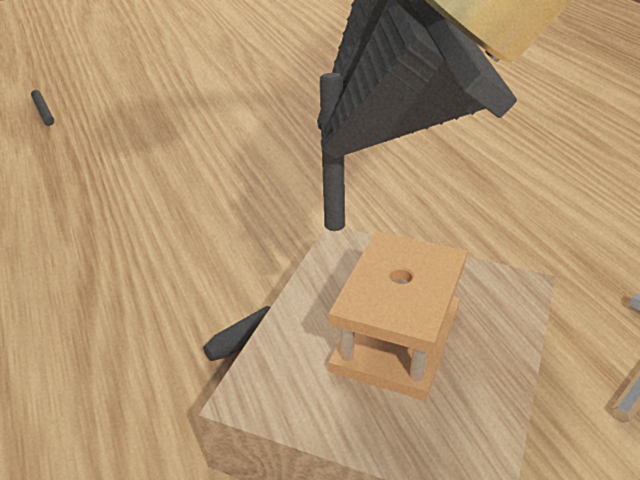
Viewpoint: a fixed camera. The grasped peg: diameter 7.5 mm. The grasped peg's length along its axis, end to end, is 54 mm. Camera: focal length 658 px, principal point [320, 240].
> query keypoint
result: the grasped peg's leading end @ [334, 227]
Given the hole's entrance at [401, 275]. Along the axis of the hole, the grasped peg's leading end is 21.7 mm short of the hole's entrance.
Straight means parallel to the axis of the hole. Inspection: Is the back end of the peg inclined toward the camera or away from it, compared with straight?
The back end is inclined 9° away from the camera.
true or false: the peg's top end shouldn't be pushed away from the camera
true
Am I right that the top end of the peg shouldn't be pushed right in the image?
No
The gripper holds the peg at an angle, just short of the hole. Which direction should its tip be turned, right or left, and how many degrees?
Left, 2 degrees
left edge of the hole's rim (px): [389, 274]
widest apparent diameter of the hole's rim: 23 px
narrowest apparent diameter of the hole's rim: 14 px
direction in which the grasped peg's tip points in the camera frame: [0.03, 0.89, 0.46]
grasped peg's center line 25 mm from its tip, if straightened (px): [335, 166]
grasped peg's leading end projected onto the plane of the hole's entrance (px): [334, 274]
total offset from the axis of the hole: 25 mm
